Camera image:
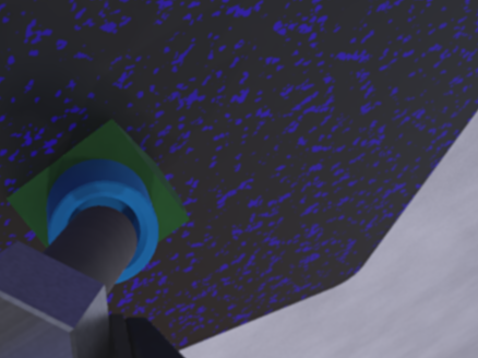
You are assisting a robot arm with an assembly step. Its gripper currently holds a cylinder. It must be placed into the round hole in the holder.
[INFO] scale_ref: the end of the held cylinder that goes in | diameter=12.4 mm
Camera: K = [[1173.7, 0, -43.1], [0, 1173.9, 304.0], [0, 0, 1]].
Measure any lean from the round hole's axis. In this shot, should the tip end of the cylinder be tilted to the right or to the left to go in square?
It should be tilted to the left.

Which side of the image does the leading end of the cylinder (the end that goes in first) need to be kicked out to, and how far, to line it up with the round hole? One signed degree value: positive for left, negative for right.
17.4°

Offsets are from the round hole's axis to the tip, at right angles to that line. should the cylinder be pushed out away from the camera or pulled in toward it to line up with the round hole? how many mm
pushed out away from the camera, 3.9 mm

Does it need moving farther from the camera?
Yes.
